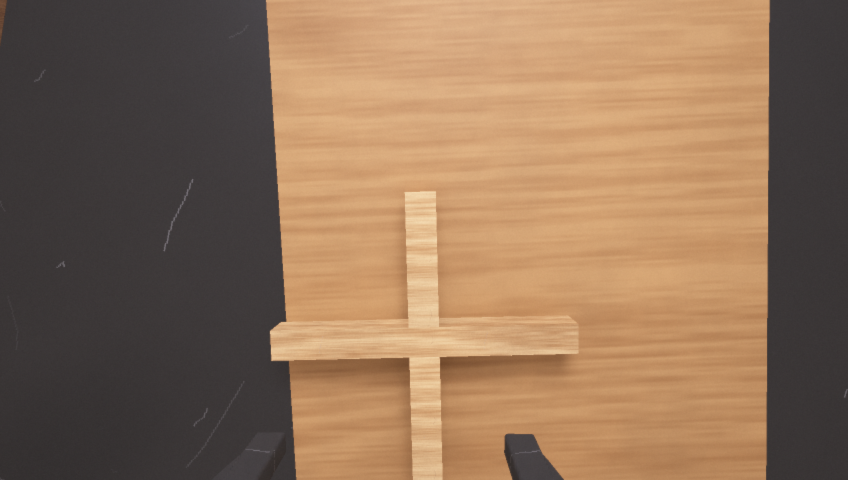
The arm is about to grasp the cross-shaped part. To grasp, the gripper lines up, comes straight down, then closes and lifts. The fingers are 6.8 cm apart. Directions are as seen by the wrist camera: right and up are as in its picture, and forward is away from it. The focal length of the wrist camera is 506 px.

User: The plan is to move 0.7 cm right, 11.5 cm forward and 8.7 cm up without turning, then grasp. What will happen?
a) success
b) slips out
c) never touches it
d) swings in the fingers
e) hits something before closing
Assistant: a
